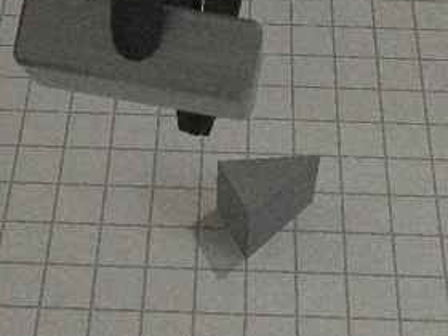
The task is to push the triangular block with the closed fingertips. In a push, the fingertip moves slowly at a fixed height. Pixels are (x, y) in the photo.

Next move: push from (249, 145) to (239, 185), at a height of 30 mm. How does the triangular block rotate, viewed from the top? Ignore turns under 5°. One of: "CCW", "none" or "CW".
CCW
